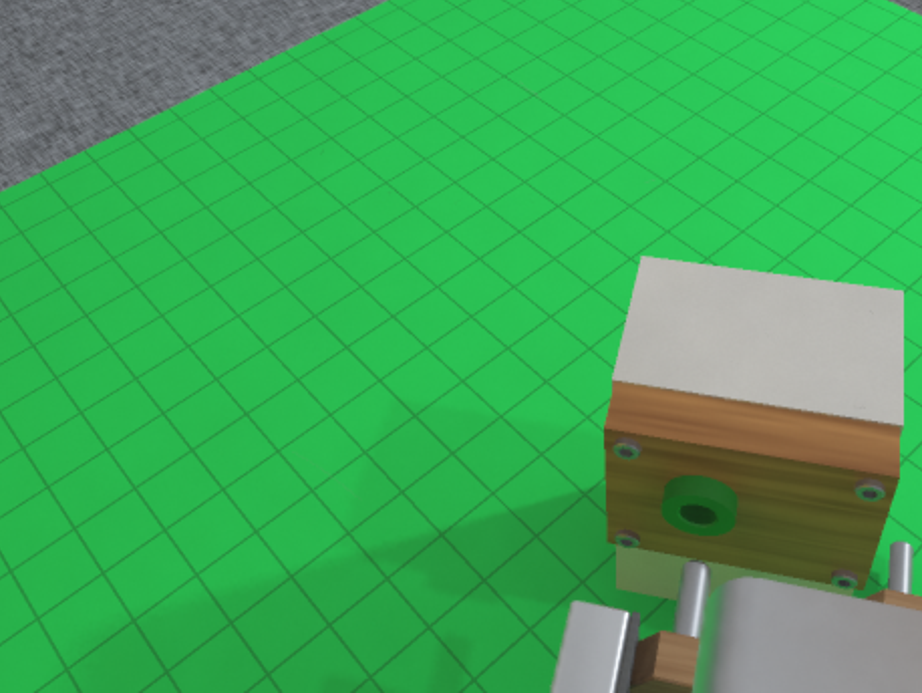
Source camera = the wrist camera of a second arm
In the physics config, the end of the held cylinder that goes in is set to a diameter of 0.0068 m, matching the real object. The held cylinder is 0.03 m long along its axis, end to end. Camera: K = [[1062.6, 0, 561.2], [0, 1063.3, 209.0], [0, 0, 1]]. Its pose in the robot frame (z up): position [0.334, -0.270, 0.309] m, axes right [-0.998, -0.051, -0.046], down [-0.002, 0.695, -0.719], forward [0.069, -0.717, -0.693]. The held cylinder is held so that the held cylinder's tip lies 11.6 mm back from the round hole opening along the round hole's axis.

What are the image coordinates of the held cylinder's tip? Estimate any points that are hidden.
[697, 565]
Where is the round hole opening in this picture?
[697, 516]
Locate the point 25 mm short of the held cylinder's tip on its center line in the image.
[681, 675]
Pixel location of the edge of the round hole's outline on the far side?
[696, 525]
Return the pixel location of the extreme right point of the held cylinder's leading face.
[707, 567]
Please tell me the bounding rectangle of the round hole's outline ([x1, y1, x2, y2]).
[679, 505, 716, 526]
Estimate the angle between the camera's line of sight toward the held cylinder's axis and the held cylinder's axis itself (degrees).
64 deg
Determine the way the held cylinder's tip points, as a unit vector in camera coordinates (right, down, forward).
[0.22, -0.71, 0.67]
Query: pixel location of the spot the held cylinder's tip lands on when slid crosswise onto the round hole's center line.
[690, 561]
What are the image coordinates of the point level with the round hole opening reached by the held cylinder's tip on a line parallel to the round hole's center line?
[704, 519]
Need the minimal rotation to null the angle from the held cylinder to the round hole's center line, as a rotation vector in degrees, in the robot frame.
[2, 0, 0]
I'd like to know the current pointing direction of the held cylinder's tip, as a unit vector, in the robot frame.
[-0.18, -0.98, 0.03]
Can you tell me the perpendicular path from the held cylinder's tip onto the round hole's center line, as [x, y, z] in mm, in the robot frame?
[1.6, -0.3, 1.2]
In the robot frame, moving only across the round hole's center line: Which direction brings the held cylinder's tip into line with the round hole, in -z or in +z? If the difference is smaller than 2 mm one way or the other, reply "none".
none
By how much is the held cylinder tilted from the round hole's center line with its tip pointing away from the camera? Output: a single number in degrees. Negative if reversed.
-2
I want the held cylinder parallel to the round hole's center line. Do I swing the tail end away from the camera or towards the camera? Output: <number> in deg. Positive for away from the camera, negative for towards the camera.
-2
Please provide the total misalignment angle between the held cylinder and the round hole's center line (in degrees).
2 deg
